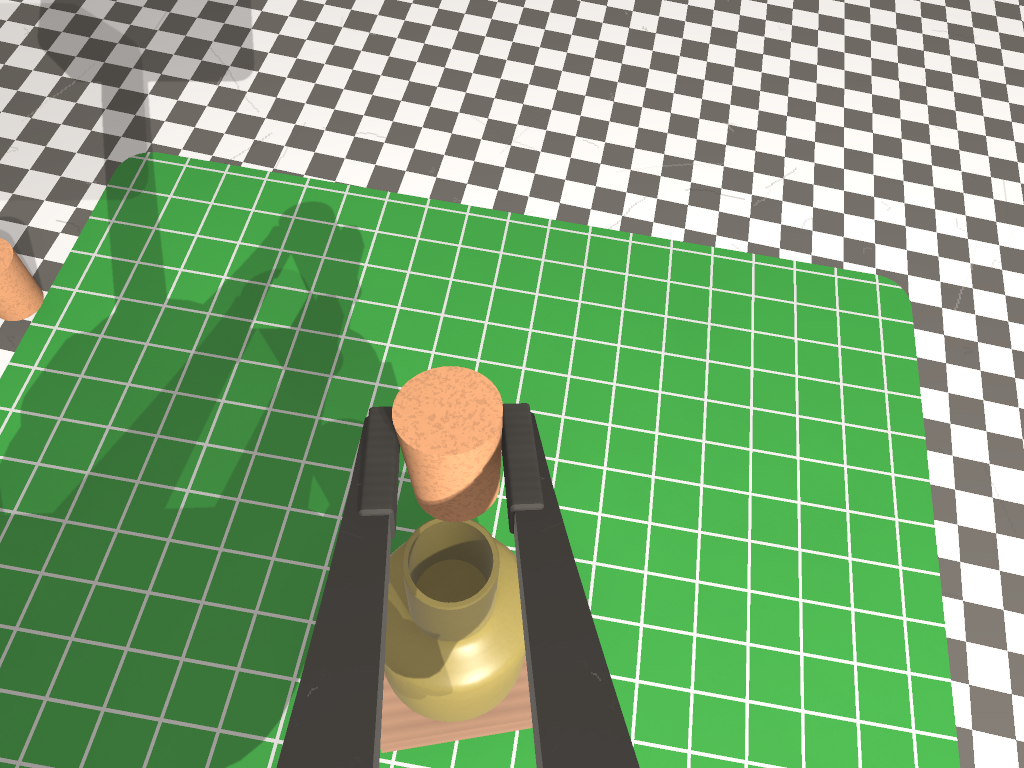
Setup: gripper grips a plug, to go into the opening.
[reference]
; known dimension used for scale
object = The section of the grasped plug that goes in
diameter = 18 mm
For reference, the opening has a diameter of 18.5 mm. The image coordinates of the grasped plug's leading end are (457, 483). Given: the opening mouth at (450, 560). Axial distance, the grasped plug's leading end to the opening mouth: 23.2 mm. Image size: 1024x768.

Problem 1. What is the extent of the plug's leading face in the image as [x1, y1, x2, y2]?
[414, 447, 500, 522]

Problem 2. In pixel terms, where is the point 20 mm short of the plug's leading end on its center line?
(449, 425)

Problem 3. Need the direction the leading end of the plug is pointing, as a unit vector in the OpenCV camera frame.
[0.01, 0.62, 0.79]

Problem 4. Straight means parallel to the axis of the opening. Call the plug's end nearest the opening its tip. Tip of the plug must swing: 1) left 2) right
1

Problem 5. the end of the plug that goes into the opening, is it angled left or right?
right

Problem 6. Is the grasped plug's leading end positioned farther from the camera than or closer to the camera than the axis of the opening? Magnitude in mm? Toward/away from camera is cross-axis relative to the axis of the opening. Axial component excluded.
farther, 7.2 mm

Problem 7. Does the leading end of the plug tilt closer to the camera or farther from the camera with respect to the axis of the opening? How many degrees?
closer, 6 deg
